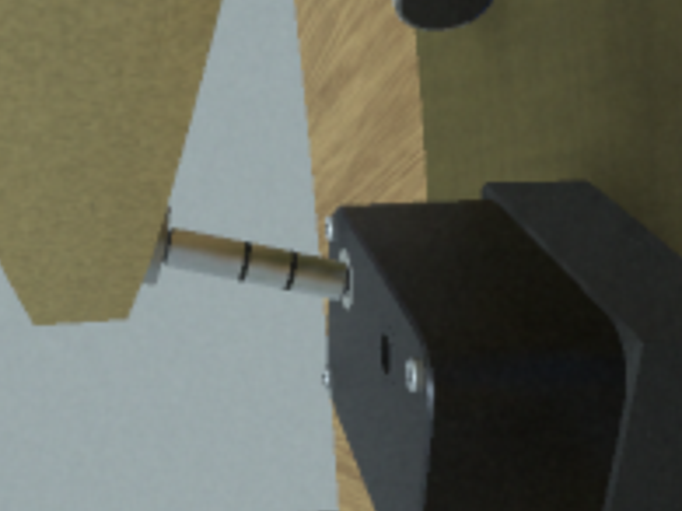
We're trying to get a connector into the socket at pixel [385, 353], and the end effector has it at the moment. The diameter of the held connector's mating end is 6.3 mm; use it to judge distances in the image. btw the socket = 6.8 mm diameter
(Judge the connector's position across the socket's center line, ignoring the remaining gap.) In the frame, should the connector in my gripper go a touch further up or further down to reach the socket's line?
down
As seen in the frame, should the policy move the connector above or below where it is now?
Below
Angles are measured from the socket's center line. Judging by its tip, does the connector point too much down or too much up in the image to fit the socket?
down
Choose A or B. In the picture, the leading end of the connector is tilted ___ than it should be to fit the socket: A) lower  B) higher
A
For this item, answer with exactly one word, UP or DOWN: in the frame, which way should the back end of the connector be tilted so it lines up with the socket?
DOWN
